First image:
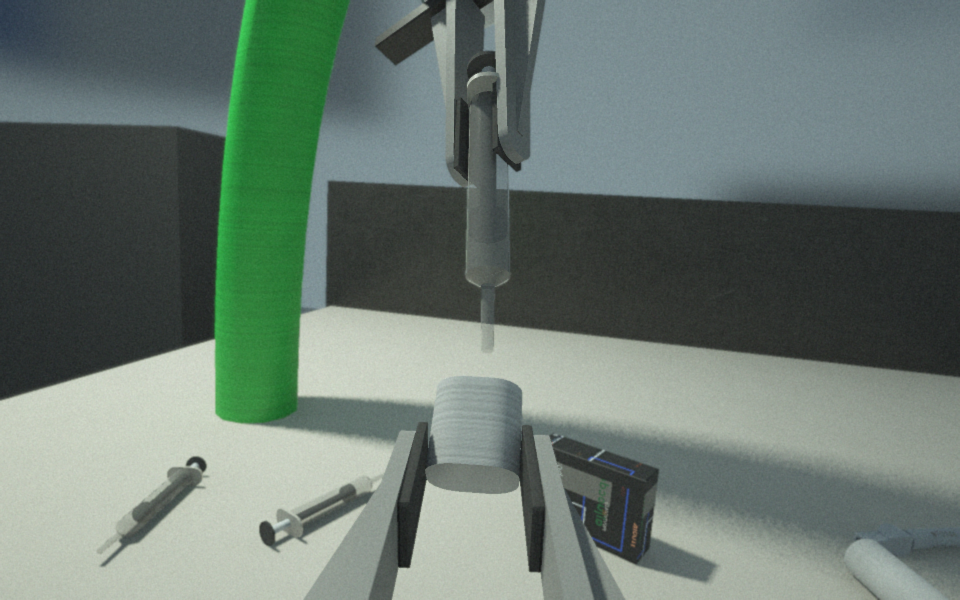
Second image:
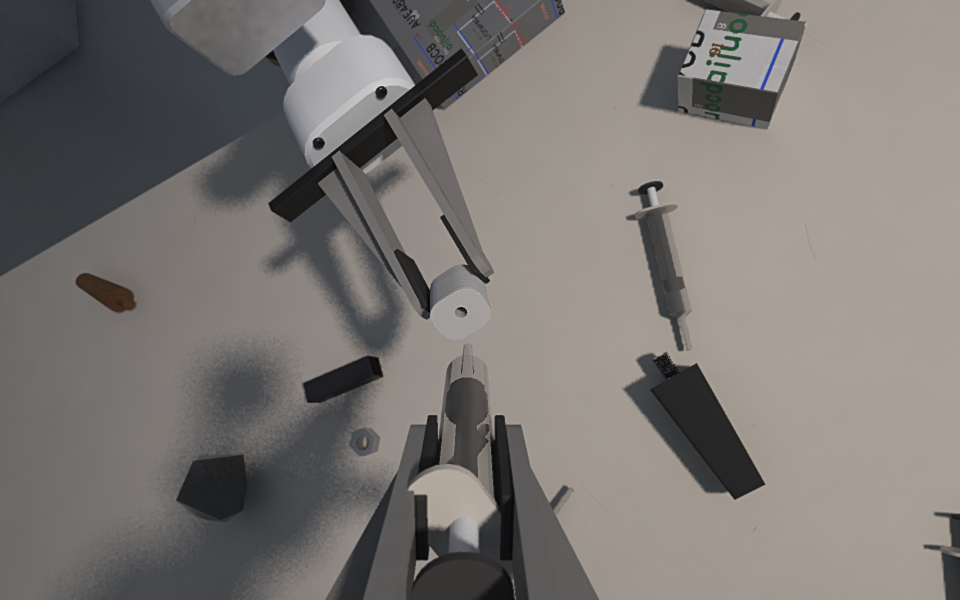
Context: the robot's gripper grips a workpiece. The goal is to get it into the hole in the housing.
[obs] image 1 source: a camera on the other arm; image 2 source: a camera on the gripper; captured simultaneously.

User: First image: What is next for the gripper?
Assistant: Tilt the workpiece's back end 4° to the right and 13° away from the viewer, pivoting on its leading end. Move the workpiece 2 mm to the left and 5 mm toward the viewer. Then guide it straight in.
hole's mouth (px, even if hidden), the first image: (476, 393)
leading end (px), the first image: (487, 351)
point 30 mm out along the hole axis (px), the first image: (486, 292)
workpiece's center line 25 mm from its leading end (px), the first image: (487, 265)
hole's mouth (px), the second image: (461, 312)
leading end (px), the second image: (468, 347)
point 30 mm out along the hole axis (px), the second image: (466, 363)
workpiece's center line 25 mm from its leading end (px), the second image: (467, 380)
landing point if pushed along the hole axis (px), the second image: (465, 324)
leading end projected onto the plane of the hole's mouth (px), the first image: (483, 403)

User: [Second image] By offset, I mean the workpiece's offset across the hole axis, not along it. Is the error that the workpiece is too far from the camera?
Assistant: Yes

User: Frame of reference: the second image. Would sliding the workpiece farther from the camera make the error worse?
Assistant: Yes
